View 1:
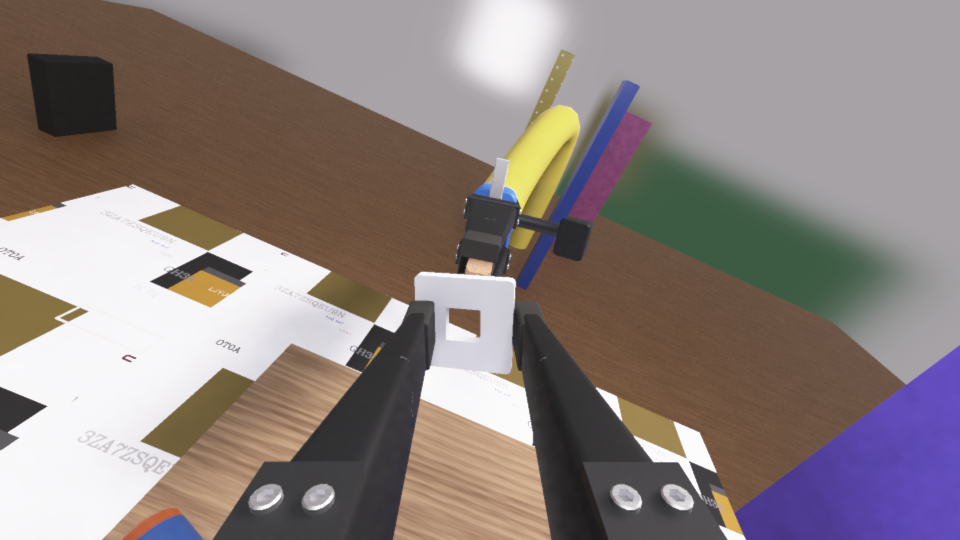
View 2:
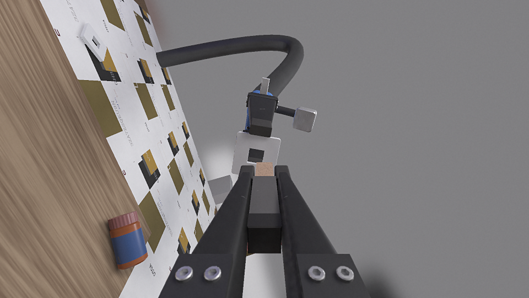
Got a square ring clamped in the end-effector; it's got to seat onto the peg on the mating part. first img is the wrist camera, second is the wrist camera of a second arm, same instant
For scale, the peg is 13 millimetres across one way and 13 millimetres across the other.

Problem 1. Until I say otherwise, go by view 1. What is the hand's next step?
Tilt the square ring's rear end 6° right, pivoting on its leading end. Turn it 10° clockwise, as seen from its rear end. Move the square ring 9 mm toward the camera. Then guide it straight on.
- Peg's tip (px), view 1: [476, 281]
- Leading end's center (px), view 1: [465, 320]
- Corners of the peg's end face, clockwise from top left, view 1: [469, 271], [486, 275], [483, 291], [465, 288]
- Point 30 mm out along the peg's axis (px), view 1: [469, 303]
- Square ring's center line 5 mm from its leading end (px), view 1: [463, 325]
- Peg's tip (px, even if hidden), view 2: [264, 168]
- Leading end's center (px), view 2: [255, 156]
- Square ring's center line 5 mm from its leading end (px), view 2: [255, 155]
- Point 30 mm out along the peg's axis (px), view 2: [264, 156]
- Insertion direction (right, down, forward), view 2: [0.00, 0.31, -0.95]
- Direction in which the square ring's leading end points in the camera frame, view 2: [-0.01, 0.22, -0.98]
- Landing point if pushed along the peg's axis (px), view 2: [254, 169]
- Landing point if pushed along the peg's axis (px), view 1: [472, 297]

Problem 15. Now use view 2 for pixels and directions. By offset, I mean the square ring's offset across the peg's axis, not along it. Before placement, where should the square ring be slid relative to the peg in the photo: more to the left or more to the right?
It should be slid more to the right.

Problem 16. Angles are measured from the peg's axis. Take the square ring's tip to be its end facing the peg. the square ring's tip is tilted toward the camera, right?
yes
